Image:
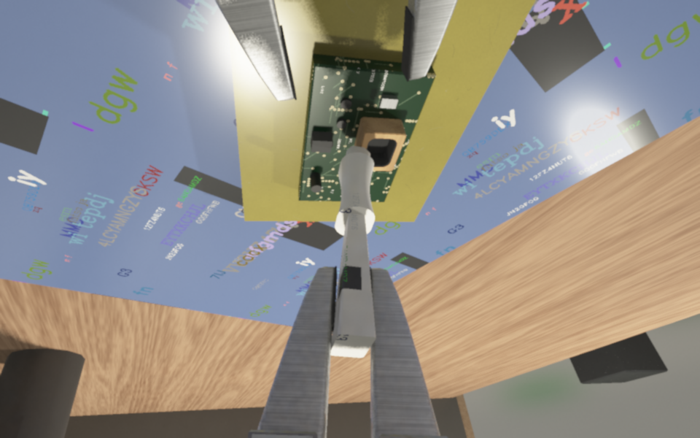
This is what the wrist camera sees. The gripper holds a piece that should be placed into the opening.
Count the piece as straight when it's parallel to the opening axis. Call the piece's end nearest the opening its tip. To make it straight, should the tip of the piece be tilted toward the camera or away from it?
The tip should be tilted 3° toward the camera.
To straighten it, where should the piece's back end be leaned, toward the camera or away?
It should be leaned away from the camera.
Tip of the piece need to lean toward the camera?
Yes
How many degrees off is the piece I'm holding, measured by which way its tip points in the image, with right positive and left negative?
8°
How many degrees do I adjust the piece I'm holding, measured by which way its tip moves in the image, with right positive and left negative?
-8°
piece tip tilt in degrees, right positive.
8
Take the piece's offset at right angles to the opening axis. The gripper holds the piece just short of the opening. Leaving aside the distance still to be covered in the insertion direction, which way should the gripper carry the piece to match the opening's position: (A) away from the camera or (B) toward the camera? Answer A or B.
A
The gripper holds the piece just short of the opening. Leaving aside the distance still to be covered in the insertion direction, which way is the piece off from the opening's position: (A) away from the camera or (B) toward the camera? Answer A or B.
B
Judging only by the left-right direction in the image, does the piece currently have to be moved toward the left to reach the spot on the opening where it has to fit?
No
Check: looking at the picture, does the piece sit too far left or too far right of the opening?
Too far left
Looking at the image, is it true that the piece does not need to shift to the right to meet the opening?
No
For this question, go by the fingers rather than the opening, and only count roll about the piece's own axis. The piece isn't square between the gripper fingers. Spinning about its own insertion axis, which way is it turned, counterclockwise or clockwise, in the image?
clockwise
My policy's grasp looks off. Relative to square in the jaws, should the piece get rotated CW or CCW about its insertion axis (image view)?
CCW
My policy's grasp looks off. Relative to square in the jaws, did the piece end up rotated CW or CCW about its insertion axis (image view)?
CW
